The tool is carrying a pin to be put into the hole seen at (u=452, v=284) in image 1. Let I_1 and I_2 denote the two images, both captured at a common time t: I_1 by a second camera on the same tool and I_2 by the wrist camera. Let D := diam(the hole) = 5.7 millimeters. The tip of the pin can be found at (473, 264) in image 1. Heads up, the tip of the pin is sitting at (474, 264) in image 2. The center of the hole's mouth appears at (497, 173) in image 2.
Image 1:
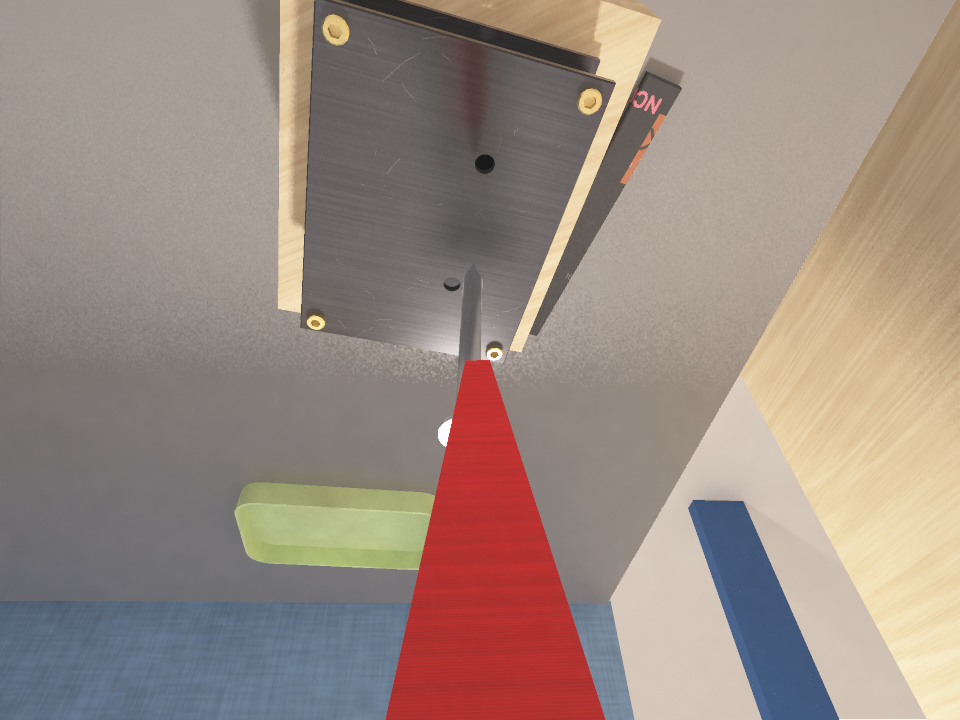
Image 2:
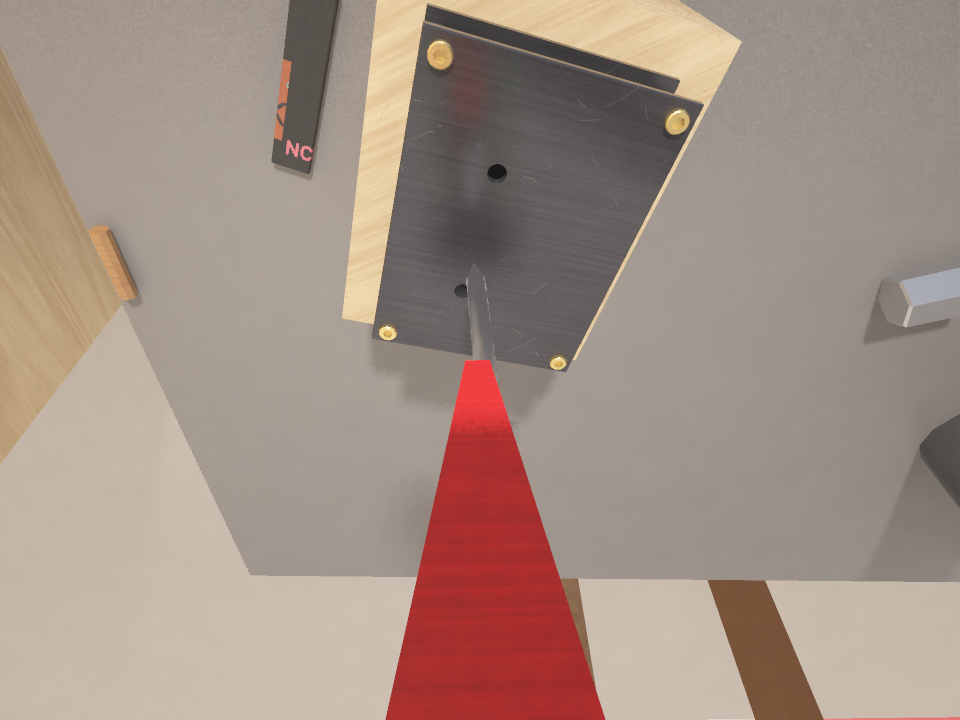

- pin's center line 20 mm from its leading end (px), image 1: (471, 306)
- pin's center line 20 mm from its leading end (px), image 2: (478, 306)
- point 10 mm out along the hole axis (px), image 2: (498, 189)
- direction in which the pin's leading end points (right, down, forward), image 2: [-0.07, -0.68, 0.73]
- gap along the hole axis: 18 mm
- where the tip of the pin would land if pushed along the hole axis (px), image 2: (473, 233)
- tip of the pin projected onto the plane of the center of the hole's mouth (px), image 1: (472, 233)
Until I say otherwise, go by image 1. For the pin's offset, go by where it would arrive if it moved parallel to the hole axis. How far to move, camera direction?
19 mm away from the camera.
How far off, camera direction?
19 mm too close to the camera.
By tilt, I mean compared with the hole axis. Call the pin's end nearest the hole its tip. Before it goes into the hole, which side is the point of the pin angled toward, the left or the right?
It's angled toward the right.
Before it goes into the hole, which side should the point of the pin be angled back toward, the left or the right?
It should be angled back toward the left.
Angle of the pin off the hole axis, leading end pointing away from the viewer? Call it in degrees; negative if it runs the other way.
0
